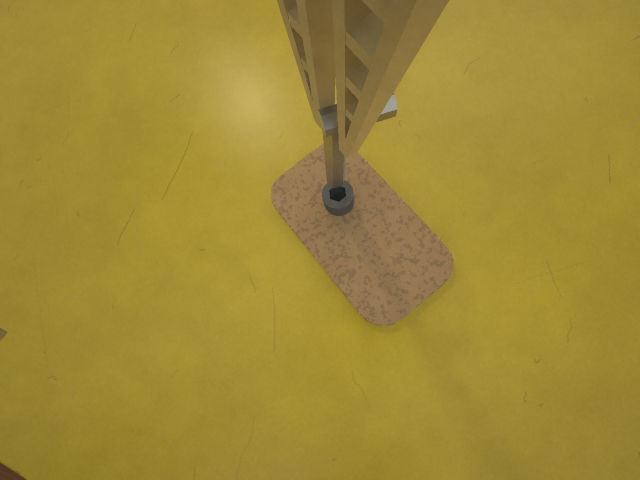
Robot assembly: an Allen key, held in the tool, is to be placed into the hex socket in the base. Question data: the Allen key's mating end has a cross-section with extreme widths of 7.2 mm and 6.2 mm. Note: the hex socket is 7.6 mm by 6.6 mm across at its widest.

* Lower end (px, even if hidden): x=335, y=180
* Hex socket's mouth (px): x=337, y=193
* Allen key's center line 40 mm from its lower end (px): x=335, y=128
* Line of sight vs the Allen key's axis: 20°
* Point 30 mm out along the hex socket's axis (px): x=330, y=157
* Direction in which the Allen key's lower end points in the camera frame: [0.03, 0.19, 0.98]
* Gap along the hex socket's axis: 7.9 mm
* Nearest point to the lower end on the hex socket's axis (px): x=335, y=185
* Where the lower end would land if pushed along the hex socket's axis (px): x=337, y=188
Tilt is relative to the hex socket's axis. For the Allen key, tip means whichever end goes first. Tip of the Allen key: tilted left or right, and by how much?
Left by 4°
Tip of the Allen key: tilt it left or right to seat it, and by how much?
Right by 4°
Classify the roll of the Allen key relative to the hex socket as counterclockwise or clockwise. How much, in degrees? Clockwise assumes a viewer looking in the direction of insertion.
Clockwise, 22°
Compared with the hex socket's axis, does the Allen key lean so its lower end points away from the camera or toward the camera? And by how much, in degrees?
Away, 5°
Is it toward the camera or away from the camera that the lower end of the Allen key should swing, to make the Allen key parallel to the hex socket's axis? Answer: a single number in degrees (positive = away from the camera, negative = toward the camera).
-5
